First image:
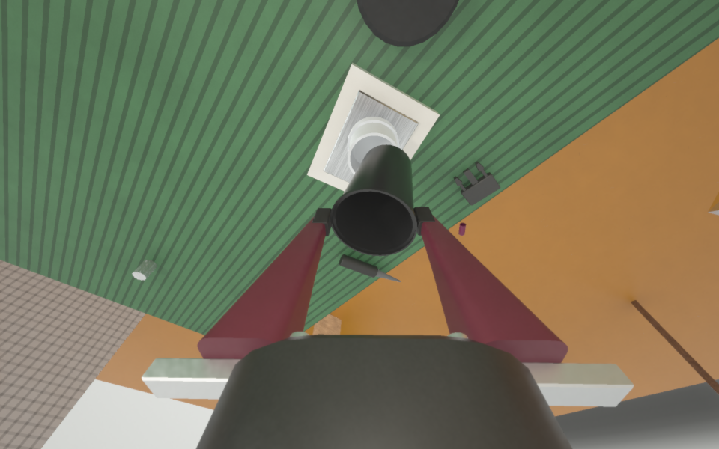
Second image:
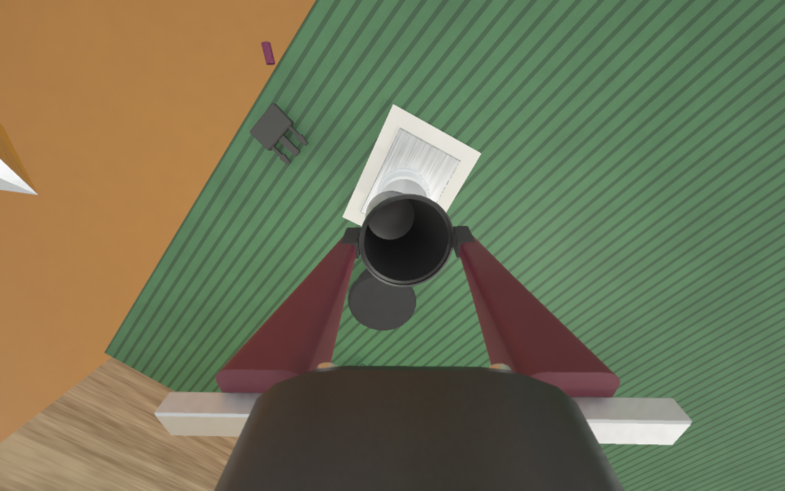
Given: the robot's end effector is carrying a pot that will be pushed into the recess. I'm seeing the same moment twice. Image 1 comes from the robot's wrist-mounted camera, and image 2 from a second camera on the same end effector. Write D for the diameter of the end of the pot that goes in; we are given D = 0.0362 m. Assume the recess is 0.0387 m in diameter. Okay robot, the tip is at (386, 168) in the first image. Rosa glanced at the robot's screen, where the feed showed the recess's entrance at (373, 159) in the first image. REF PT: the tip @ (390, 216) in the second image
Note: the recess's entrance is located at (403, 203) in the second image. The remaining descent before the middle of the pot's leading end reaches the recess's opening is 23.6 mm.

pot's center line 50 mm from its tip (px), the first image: (376, 209)
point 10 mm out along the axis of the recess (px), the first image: (373, 164)
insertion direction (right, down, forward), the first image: [0.03, -0.61, 0.79]
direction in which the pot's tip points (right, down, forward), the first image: [0.20, -0.65, 0.73]
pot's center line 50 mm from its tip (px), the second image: (402, 234)
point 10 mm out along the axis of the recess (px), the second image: (403, 207)
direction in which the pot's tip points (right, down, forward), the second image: [-0.14, -0.30, 0.94]
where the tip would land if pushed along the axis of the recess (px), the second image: (391, 207)
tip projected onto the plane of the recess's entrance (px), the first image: (384, 155)

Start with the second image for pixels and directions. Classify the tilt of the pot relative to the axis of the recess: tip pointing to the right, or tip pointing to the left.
left

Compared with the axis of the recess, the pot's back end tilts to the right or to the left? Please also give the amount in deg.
right, 10 deg

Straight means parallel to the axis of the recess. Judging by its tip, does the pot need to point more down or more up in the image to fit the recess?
up

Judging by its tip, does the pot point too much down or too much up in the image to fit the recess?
down

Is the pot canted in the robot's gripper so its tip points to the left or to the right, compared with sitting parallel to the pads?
left

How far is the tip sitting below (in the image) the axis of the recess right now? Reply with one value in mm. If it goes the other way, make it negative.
3

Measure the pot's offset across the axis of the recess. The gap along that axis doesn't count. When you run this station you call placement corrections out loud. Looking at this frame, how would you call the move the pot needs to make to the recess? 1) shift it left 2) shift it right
2

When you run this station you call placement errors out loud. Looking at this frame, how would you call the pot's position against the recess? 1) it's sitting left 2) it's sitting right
1
